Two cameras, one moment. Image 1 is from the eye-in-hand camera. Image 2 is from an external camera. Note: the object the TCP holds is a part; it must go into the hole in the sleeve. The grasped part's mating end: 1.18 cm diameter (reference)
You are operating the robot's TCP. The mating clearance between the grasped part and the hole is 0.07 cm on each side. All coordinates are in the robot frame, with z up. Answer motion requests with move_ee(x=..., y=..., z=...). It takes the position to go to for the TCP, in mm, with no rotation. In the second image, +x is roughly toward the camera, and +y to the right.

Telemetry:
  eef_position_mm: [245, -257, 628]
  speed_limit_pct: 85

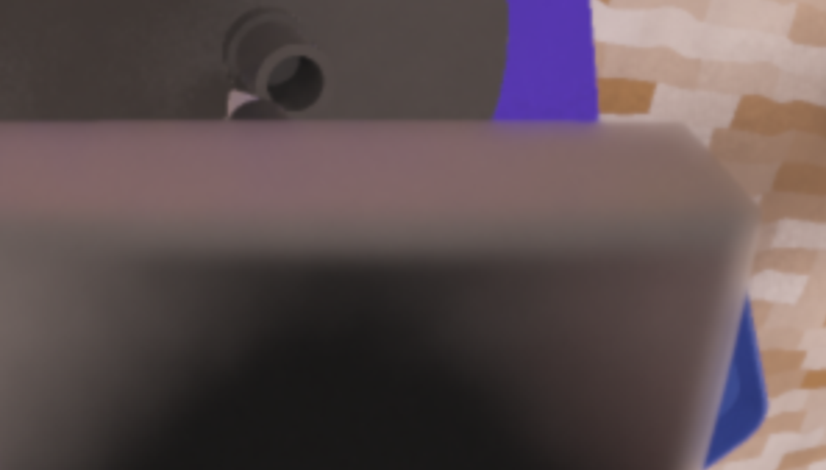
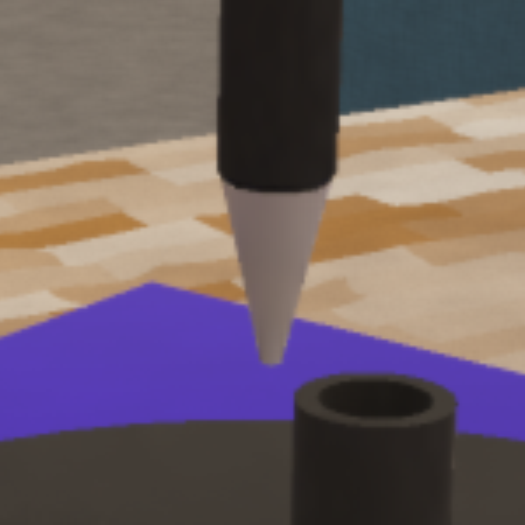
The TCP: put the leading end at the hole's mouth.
move_ee(x=237, y=-244, z=620)

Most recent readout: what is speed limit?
85%

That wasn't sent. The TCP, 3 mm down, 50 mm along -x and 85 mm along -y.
move_ee(x=195, y=-342, z=625)
